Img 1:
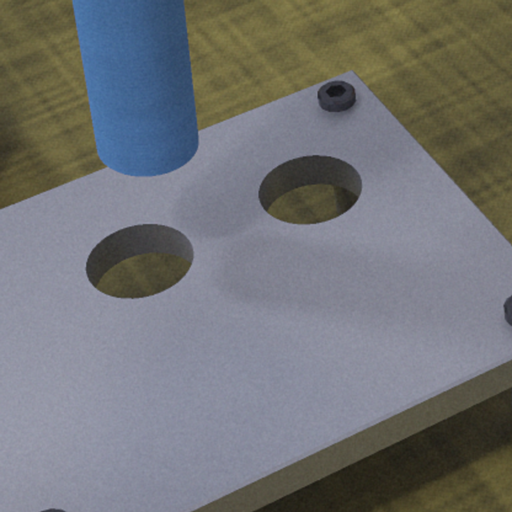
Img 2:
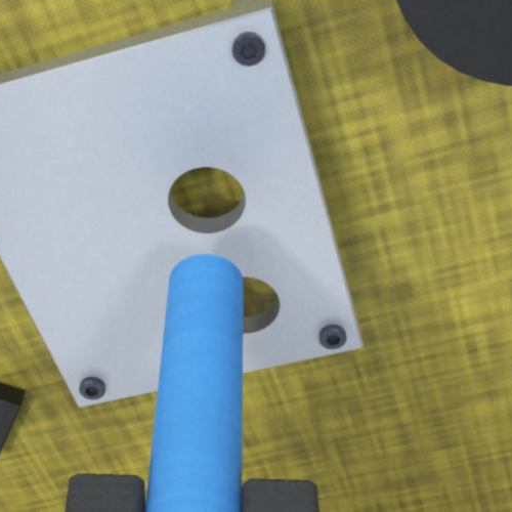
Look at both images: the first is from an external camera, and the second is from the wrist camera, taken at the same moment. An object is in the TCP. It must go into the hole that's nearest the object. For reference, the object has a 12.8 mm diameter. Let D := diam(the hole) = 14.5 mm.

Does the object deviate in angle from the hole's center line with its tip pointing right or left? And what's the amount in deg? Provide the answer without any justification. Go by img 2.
right, 0.7°

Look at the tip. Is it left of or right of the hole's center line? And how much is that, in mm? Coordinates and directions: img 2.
right, 0.5 mm

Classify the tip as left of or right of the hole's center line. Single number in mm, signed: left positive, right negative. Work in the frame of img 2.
-0.5

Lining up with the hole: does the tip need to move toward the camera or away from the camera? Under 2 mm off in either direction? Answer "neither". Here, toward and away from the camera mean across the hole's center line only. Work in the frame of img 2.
toward
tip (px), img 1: (148, 143)
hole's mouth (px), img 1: (139, 260)
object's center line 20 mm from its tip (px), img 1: (130, 12)
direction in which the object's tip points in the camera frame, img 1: [-0.04, 0.69, 0.73]
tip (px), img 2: (206, 282)
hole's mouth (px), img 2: (206, 201)
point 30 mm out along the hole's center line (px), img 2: (202, 300)
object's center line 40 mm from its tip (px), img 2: (195, 476)
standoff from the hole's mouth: 18.9 mm
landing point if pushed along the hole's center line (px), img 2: (208, 222)
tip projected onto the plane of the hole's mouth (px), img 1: (175, 251)

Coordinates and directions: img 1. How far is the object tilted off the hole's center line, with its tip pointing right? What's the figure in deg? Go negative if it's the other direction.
-4.8

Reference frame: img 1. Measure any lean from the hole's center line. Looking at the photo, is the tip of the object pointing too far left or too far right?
It's pointing too far left.

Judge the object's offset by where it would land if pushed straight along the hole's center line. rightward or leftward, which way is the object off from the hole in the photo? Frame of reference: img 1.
rightward

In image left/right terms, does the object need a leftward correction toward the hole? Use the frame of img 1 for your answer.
Yes
